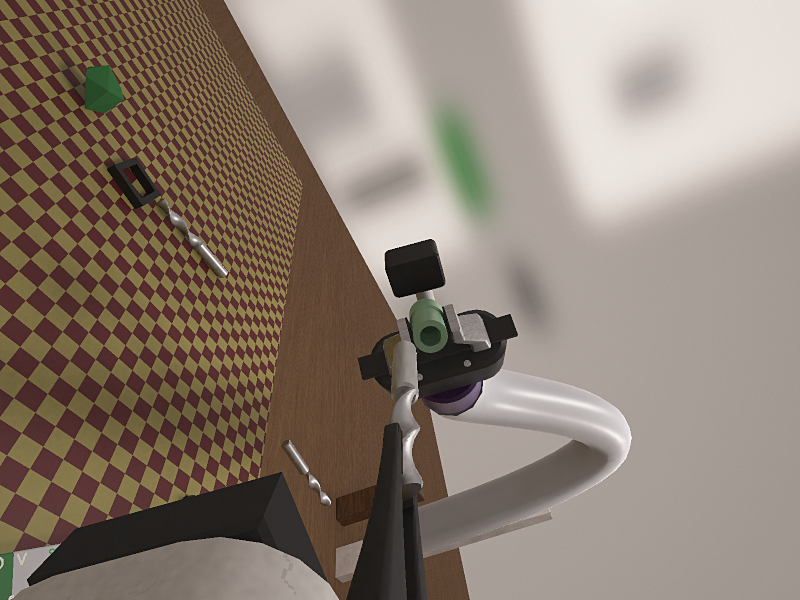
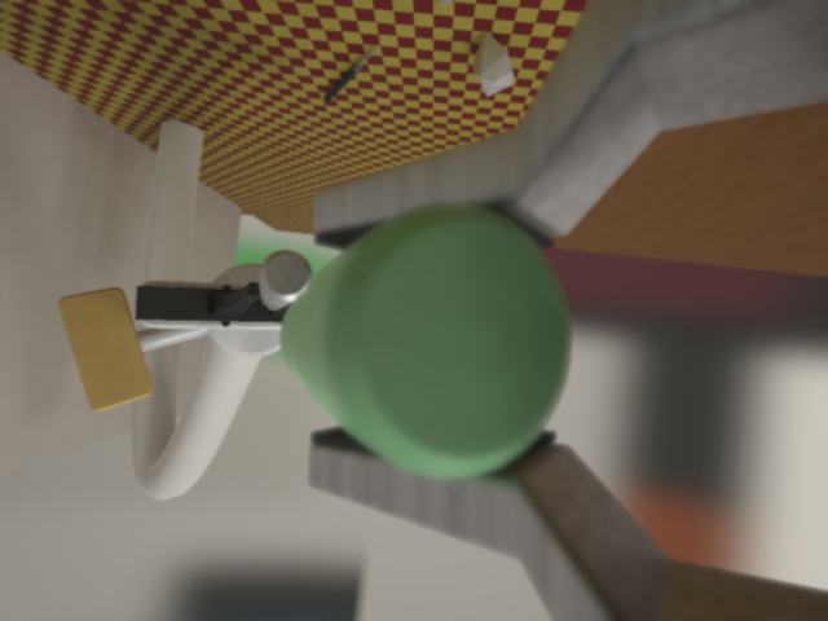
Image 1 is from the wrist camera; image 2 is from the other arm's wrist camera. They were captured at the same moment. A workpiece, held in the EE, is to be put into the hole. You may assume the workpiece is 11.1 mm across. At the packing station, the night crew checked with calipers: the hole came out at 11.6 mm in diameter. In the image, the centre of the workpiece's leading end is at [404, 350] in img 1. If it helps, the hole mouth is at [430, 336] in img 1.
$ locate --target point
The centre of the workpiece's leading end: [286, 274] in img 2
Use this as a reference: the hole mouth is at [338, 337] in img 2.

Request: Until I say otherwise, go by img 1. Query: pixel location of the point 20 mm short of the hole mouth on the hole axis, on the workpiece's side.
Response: [433, 348]
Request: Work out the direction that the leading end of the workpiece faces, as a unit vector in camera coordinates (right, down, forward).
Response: [0.01, -0.30, 0.95]
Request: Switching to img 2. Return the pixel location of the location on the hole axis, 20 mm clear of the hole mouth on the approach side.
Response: [316, 337]
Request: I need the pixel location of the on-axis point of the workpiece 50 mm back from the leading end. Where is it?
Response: [278, 289]
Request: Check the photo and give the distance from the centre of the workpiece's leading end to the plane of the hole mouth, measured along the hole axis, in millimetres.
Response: 26.0 mm
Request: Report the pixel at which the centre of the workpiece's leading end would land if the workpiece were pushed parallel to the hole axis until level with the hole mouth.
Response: [306, 255]
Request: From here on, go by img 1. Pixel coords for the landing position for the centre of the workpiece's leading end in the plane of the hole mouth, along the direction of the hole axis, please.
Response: [404, 333]
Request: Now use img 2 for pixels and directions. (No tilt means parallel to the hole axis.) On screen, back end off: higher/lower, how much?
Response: Higher, 2°
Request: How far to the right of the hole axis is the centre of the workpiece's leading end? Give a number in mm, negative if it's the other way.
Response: -5.5
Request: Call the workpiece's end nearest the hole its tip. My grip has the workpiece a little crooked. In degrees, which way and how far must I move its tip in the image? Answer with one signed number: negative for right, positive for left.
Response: -4°
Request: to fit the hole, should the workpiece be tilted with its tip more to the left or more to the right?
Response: right
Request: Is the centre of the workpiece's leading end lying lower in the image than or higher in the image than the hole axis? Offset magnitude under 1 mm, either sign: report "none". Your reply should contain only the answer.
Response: Higher
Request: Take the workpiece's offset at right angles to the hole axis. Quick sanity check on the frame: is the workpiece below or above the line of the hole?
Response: Above
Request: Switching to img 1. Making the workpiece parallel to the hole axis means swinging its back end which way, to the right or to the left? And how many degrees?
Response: Right, 1 degree
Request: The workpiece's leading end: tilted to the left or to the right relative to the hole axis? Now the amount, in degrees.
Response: Right, 1 degree
